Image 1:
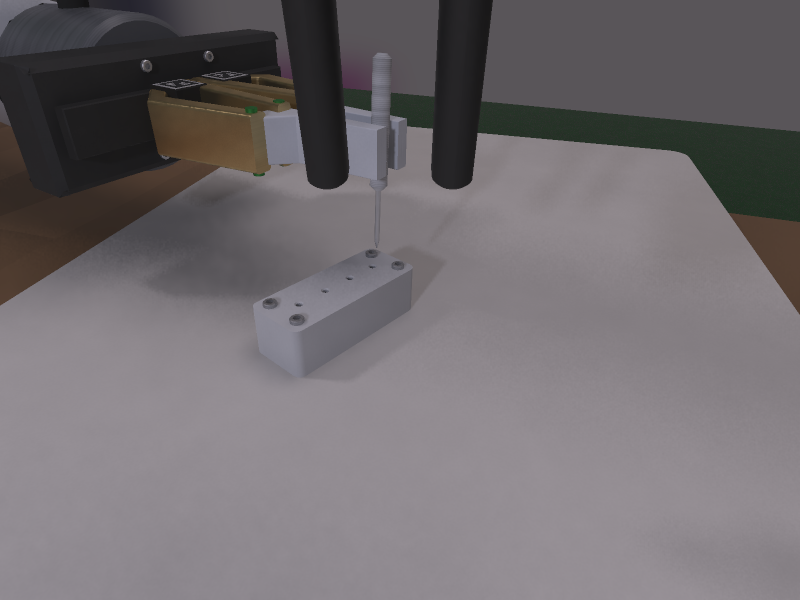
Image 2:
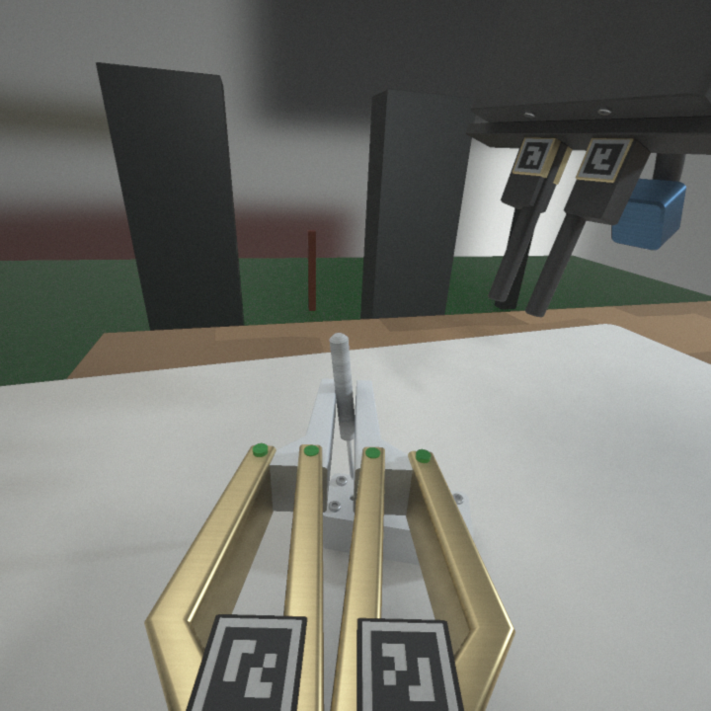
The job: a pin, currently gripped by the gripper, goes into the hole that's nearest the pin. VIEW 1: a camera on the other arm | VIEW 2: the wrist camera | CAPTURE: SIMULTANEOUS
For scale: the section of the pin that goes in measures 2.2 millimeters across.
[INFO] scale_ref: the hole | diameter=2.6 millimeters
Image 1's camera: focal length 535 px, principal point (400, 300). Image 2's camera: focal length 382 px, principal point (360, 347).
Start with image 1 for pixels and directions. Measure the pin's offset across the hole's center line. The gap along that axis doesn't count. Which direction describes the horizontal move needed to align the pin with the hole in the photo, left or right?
Left
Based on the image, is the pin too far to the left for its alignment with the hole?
No
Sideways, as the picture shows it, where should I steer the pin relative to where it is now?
Further left
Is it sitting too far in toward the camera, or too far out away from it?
Too far in toward the camera
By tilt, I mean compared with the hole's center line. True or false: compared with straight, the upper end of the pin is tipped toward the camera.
False
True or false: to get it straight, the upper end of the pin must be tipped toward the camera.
True
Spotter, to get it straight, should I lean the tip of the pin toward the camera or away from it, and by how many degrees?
Away from the camera, 7°
